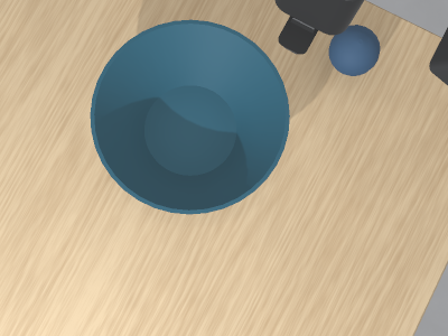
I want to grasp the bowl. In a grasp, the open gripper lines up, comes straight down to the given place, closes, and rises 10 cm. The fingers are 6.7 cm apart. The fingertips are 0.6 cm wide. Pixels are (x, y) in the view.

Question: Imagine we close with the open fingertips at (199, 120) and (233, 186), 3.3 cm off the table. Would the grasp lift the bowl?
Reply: No.
